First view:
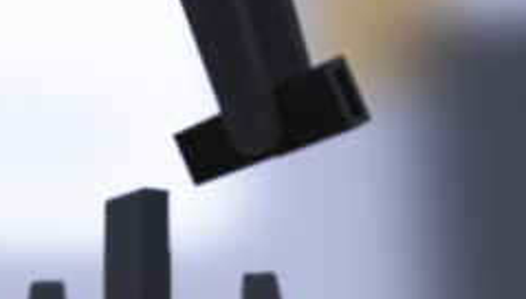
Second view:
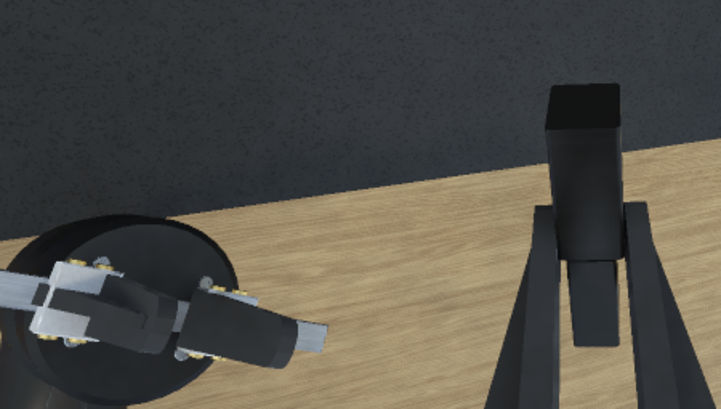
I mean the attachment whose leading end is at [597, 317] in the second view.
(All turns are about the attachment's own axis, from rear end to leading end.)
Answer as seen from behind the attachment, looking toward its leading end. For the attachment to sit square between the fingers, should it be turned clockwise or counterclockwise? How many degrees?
counterclockwise, 3°
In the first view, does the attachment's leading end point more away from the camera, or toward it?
toward
